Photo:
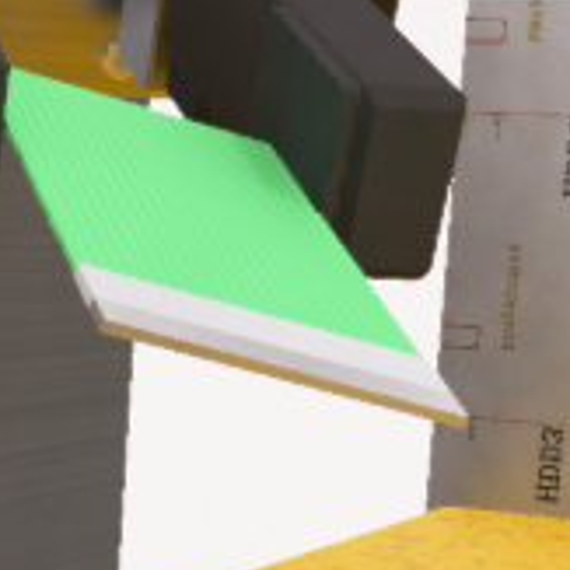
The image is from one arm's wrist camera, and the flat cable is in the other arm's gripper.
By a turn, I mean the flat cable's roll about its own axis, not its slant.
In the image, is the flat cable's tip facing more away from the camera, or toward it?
Toward

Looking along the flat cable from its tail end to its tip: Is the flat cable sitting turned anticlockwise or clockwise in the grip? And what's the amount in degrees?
Anticlockwise, 13 degrees

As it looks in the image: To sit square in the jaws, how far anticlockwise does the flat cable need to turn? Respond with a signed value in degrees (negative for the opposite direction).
13

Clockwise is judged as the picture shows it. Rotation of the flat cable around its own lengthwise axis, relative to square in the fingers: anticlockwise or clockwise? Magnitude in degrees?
Clockwise, 13 degrees
